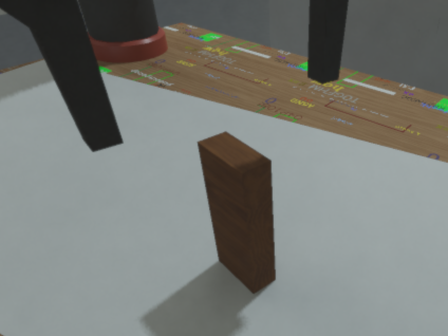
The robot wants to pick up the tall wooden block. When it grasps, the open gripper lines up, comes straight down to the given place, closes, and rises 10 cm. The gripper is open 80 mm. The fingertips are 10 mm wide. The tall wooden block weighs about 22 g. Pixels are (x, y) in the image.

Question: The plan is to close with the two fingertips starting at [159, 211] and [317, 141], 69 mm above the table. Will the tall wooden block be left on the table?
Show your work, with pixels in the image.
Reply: Way in: clear.
The fingers overlap it by 5 mm from their tips.
Width at the pads: 14 mm
Once gripped, the pads press on it head-on.
Weight: about 22 g
Center of mass: [240, 218], 10 mm horizontally from the middle of where it's gripped
The pads can hold that.
Answer: No.
